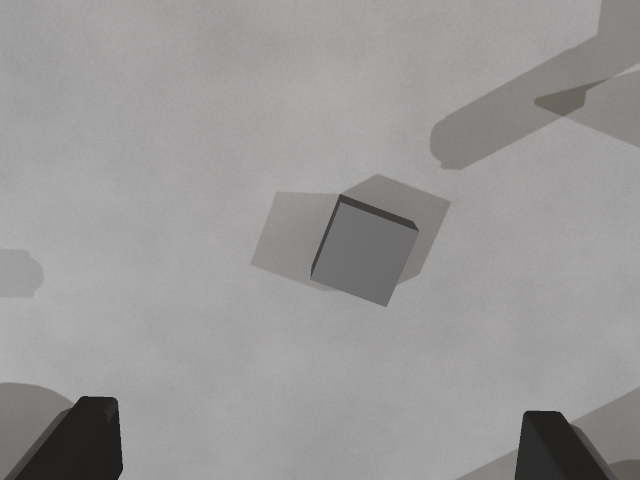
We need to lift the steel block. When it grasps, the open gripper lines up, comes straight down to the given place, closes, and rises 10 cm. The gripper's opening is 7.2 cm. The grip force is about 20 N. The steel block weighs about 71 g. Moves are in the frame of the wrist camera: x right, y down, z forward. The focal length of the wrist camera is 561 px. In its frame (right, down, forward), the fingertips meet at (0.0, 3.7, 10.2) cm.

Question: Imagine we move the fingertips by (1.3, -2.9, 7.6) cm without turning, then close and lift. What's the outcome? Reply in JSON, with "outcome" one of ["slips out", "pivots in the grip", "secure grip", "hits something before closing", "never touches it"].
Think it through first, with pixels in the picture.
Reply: Open fingertips: (247, 259) and (473, 266)
Their height above the table: 0.8 cm
Way in: clear.
The fingers overlap it by 0.5 cm from their tips.
Width at the pads: 3.0 cm
Once gripped, the pads press on it about 5° from head-on.
Weight: about 71 g
Center of mass: (362, 249), 0.5 cm horizontally from the middle of where it's gripped
The pads can hold that.
Answer: {"outcome": "secure grip"}
